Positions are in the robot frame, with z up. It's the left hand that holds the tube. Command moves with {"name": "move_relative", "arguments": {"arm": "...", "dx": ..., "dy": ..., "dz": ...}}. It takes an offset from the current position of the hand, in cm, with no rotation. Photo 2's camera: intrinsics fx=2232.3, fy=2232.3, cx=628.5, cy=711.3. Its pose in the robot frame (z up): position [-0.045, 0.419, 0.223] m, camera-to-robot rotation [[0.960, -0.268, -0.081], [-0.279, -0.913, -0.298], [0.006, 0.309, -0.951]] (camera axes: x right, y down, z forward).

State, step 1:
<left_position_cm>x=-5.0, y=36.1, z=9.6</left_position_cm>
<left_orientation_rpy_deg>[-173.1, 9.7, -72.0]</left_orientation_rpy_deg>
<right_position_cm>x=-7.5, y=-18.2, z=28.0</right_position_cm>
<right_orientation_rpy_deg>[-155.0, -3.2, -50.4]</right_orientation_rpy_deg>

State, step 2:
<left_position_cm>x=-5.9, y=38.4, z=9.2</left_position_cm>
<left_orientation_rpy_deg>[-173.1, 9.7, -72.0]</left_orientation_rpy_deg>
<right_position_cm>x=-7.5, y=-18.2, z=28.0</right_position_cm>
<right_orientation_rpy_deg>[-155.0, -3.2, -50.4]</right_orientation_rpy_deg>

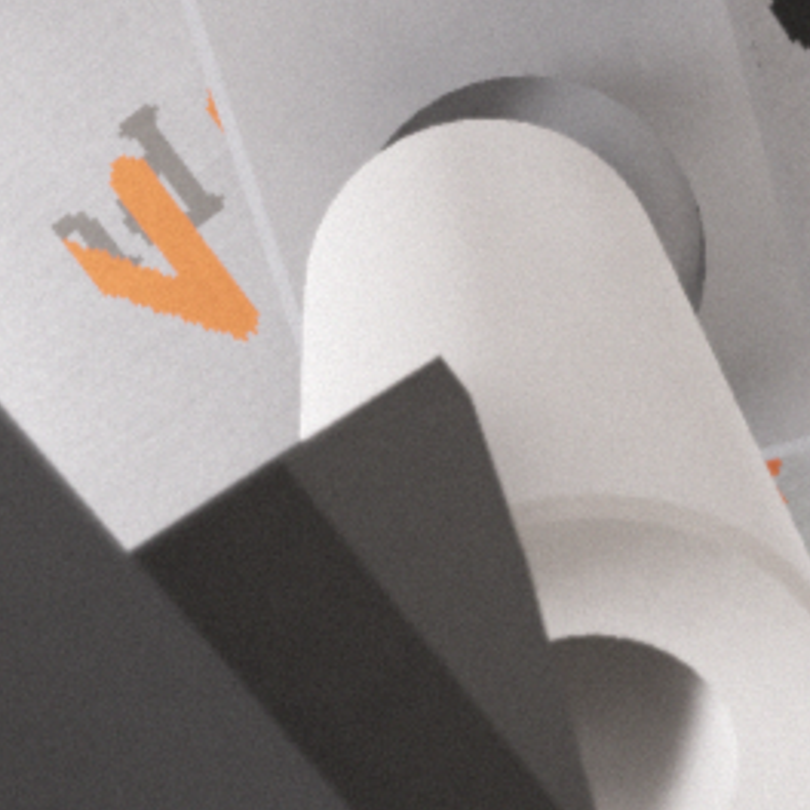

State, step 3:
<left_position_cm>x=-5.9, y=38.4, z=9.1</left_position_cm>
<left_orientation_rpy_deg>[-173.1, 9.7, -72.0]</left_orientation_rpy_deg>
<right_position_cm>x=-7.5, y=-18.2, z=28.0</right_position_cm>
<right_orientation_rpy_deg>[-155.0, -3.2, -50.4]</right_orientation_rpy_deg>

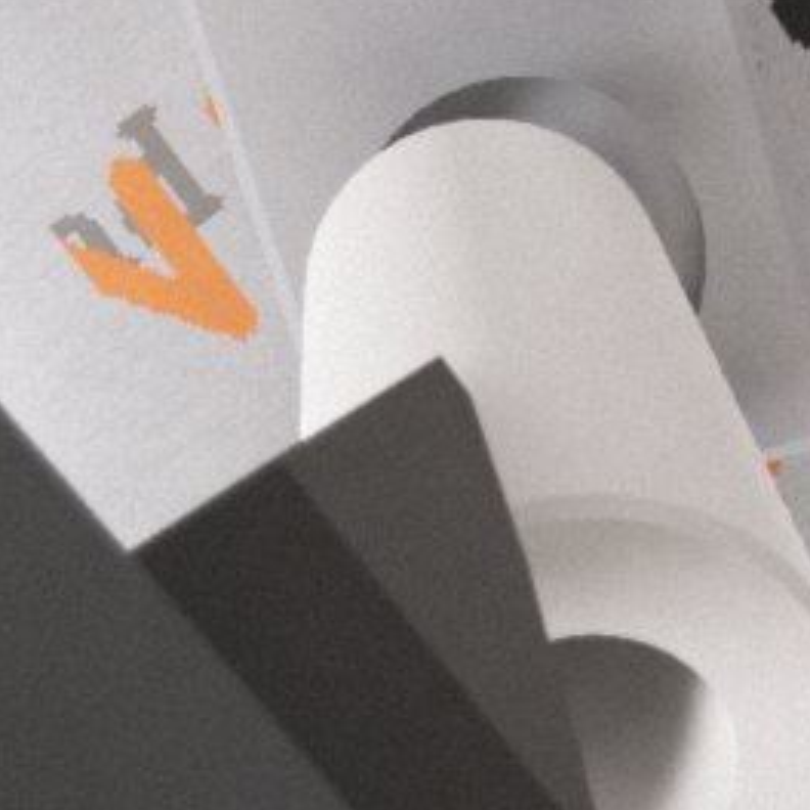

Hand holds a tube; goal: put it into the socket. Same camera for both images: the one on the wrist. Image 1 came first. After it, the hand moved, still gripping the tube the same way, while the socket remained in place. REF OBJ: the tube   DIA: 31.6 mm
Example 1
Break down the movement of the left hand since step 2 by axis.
x=0.0, y=0.0, z=-0.1

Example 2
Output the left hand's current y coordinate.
38.4

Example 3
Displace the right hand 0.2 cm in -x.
{"name": "move_relative", "arguments": {"arm": "right", "dx": -0.2, "dy": 0.0, "dz": 0.0}}

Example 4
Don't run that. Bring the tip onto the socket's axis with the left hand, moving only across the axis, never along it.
{"name": "move_relative", "arguments": {"arm": "left", "dx": 0.4, "dy": 0.1, "dz": 0.0}}
